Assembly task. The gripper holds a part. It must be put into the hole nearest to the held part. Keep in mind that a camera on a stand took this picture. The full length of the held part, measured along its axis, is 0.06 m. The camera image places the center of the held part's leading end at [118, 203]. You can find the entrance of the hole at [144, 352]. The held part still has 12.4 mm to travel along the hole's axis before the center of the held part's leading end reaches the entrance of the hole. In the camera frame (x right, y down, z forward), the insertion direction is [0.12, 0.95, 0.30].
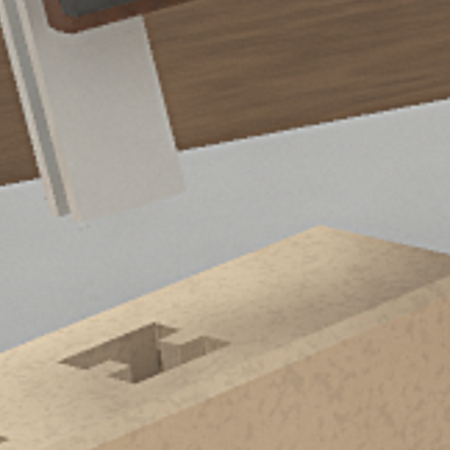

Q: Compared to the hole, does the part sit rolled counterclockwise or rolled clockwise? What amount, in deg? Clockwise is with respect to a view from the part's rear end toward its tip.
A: Clockwise, 20°

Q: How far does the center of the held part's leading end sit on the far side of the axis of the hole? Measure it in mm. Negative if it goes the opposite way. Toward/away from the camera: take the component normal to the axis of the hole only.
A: 1.2

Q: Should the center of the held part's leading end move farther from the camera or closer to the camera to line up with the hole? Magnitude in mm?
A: Closer, 1.2 mm

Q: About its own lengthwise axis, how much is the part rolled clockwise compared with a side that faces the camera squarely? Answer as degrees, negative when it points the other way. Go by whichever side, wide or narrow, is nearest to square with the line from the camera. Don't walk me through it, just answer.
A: -15

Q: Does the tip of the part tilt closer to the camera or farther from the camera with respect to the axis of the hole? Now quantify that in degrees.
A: Closer, 8°

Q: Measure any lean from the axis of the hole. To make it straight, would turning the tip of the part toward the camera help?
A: No

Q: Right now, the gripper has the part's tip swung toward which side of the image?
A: Right

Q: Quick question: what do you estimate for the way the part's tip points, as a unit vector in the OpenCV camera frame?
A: [0.23, 0.96, 0.17]

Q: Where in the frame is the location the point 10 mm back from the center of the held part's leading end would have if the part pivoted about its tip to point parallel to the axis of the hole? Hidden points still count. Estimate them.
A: [99, 84]

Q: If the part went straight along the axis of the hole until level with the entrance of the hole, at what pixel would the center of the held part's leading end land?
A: [141, 348]
